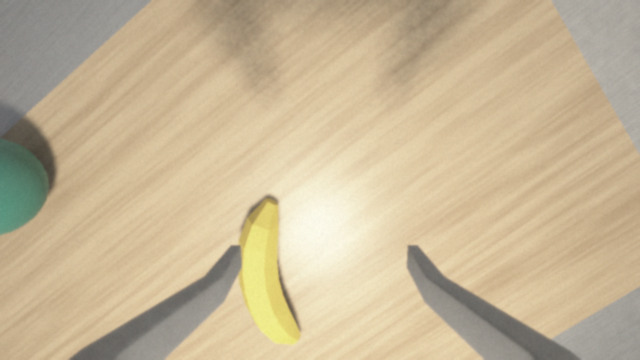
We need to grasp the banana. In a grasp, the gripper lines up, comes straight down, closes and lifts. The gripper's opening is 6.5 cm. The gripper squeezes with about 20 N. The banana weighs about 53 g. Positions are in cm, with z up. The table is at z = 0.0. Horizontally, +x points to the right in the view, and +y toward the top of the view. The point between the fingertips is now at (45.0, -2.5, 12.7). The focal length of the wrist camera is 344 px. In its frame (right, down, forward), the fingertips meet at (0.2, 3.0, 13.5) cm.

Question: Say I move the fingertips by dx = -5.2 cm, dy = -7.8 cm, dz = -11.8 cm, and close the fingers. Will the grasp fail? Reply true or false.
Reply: false

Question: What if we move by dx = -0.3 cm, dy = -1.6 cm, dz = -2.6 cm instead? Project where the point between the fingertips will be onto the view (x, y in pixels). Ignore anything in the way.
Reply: (316, 264)

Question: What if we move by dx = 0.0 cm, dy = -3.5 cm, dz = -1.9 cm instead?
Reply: (323, 307)
